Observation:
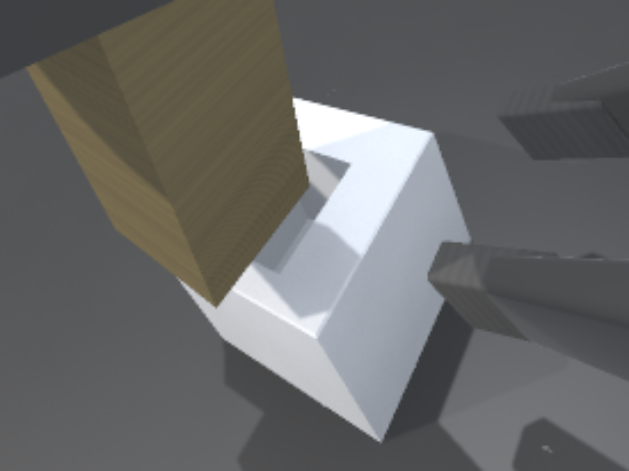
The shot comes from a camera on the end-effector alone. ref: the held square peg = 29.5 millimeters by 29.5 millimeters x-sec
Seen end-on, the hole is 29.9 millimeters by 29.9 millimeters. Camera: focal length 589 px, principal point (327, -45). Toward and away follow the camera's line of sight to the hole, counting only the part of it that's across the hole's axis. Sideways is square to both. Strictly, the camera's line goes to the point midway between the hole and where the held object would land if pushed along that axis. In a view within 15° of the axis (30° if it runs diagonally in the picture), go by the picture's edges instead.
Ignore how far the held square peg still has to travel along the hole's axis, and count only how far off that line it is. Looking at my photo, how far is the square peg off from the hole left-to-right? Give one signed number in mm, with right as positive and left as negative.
-12 mm
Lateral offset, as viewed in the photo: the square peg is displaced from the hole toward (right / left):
Left
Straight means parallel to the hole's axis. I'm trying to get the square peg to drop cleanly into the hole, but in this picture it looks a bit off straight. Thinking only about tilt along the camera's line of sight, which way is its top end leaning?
Toward the camera
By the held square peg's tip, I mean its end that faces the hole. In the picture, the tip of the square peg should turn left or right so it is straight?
right
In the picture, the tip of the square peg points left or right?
left
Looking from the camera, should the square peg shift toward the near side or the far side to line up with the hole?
Far side
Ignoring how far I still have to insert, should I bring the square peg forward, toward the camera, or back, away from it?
I should bring it back.
